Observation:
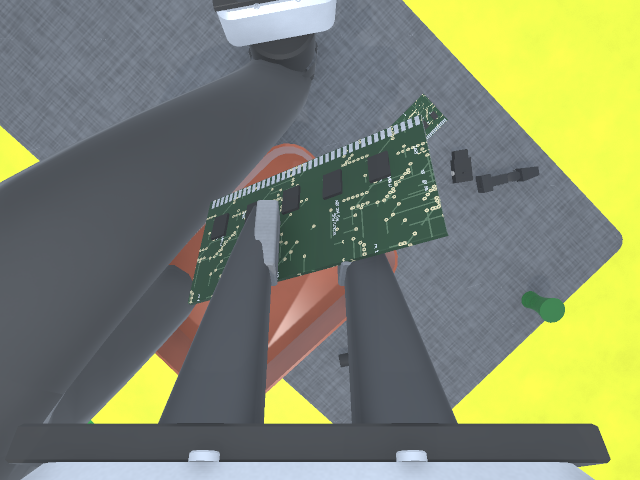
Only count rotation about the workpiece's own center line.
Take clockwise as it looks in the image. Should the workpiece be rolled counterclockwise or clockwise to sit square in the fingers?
Clockwise

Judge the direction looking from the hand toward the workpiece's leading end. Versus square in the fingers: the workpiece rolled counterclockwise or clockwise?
Counterclockwise

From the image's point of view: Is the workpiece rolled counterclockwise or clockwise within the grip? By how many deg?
31° counterclockwise
